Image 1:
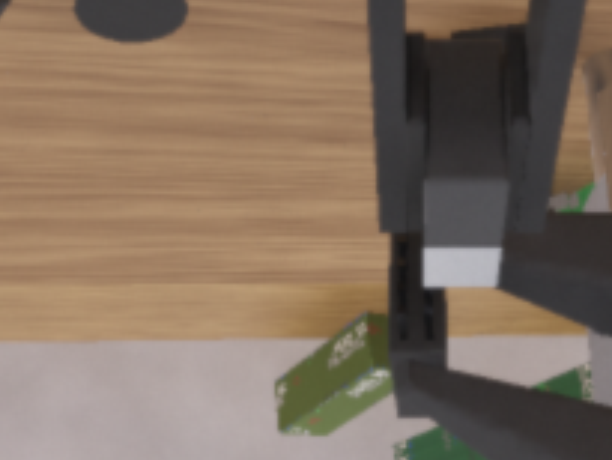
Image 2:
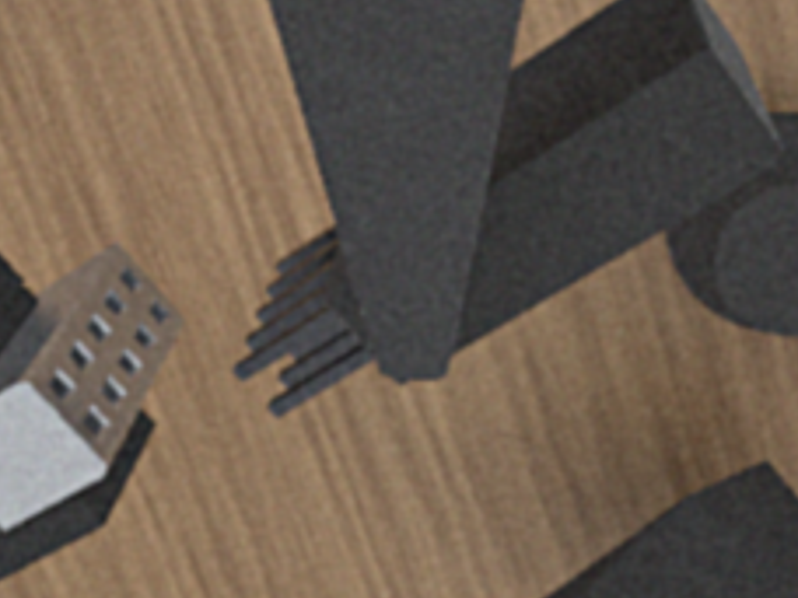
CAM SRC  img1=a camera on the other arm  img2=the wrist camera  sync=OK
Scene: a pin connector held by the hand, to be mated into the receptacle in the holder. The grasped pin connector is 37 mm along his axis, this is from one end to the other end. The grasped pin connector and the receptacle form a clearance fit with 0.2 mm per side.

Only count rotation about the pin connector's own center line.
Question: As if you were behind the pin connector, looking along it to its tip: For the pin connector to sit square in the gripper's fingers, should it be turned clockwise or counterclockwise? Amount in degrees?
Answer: 0 degrees
